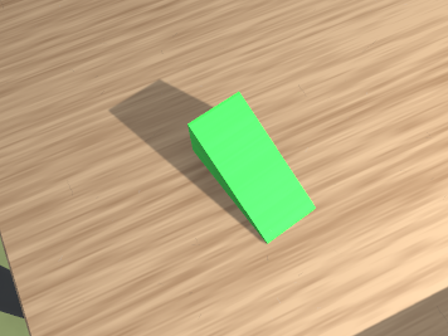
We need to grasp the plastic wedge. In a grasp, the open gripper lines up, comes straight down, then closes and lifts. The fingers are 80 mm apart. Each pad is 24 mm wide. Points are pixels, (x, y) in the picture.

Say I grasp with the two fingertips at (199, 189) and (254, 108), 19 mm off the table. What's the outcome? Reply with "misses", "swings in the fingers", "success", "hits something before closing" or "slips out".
success
